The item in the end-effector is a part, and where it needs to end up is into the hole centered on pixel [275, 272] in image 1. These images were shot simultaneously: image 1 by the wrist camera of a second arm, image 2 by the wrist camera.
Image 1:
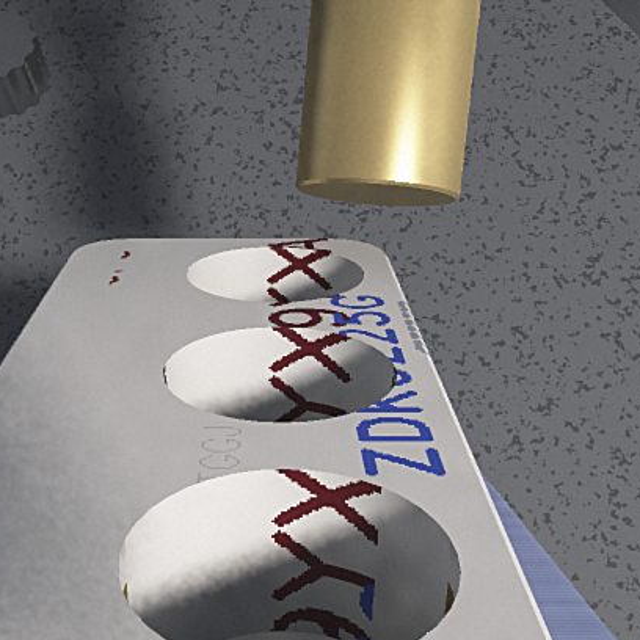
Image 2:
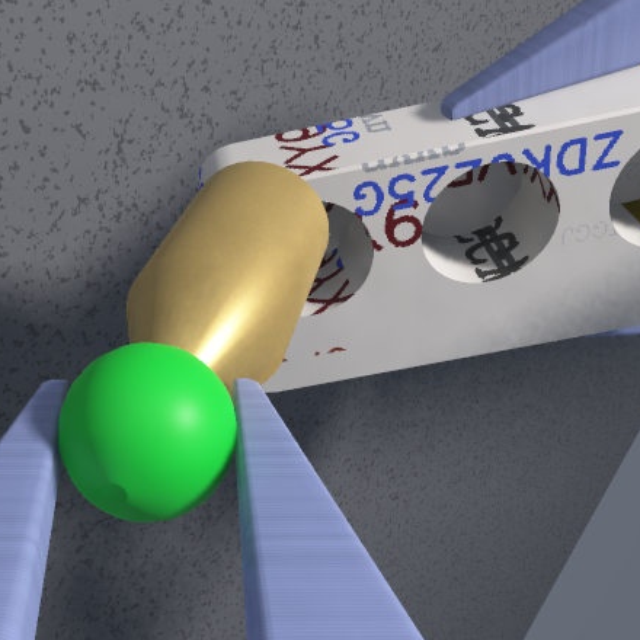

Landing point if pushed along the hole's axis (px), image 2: [254, 200]
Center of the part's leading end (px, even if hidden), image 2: [260, 225]
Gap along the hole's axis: 0.94 cm
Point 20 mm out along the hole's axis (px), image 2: [324, 321]
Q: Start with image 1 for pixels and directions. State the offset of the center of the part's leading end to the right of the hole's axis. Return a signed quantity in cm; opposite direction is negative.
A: +1.45
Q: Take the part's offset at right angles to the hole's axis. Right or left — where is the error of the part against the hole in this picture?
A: Right
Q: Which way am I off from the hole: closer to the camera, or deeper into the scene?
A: Deeper into the scene.
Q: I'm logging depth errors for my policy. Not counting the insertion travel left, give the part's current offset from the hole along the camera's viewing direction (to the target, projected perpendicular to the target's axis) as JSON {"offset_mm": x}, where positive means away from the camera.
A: {"offset_mm": 8.8}
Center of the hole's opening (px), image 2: [306, 261]
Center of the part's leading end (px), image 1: [376, 195]
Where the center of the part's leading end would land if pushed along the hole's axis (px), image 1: [372, 256]
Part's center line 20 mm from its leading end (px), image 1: [389, 55]
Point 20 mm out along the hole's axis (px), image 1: [276, 129]
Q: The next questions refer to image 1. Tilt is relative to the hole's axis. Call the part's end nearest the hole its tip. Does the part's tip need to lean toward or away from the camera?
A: It needs to lean away from the camera.
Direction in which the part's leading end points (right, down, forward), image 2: [0.31, -0.55, 0.77]
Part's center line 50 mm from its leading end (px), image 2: [163, 403]
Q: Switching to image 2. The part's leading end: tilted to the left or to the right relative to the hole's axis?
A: Right
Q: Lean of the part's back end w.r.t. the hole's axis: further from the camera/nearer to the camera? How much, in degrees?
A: Nearer, 7°
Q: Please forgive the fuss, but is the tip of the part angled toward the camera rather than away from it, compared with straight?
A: No
